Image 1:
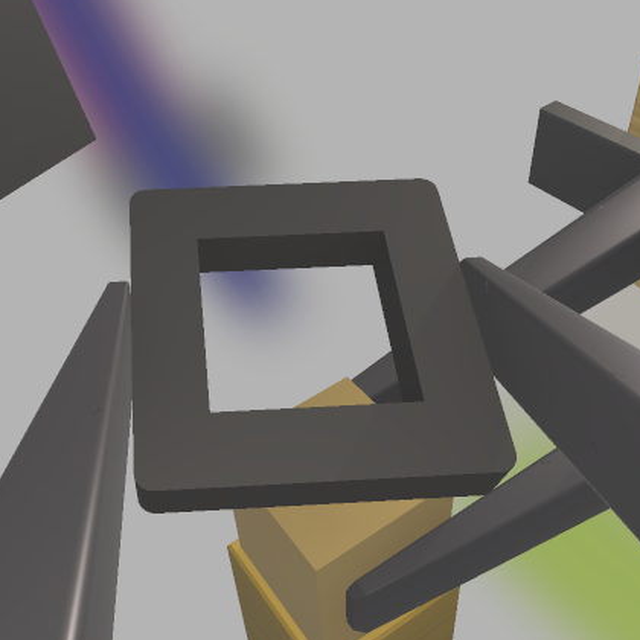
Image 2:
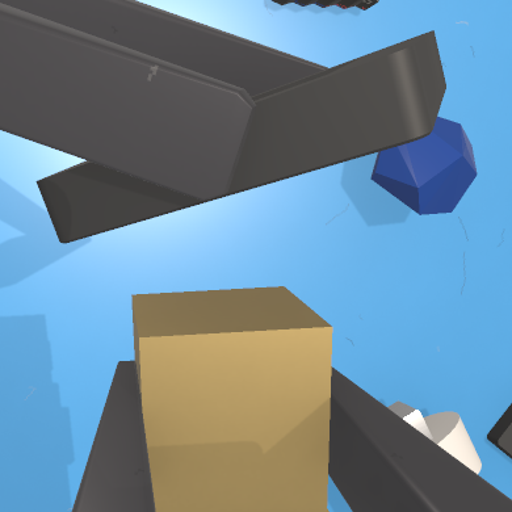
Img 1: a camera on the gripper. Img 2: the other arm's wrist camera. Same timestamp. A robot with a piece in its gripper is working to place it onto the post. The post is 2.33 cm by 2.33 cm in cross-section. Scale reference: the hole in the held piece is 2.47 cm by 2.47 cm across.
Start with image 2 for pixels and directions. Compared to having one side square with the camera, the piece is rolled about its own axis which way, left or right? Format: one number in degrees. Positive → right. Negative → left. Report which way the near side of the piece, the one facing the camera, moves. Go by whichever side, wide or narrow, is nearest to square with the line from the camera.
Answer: -16
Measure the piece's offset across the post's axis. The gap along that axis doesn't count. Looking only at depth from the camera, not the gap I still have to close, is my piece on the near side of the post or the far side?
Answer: It's on the far side.
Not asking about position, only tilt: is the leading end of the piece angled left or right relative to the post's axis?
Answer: Right
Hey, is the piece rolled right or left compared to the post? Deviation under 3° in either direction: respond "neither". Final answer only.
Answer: Left
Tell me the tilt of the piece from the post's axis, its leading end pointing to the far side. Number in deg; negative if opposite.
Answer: 3
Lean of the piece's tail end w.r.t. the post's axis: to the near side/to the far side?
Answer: Near side
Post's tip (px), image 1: [333, 464]
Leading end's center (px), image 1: [296, 346]
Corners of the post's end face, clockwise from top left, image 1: [220, 449], [347, 376], [455, 479], [316, 571]
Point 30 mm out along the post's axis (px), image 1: [324, 311]
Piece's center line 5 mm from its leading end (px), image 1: [300, 326]
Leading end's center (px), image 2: [265, 161]
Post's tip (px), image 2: [220, 308]
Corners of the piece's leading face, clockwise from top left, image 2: [54, 247], [178, 174], [447, 87], [432, 136]
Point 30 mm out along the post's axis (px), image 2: [216, 75]
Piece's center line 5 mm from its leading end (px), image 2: [254, 123]
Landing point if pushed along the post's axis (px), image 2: [265, 305]
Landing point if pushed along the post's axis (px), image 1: [304, 436]
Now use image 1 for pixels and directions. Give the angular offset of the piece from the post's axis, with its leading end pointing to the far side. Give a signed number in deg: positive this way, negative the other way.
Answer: 14
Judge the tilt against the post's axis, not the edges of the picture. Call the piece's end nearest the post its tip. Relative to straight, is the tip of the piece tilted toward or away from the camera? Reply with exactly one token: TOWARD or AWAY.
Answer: AWAY
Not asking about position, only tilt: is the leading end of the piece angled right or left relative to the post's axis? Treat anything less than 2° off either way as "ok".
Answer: Left
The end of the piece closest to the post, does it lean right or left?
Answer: It leans left.
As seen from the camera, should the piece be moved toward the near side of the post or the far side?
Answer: near
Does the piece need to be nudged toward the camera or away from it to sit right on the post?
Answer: Toward it
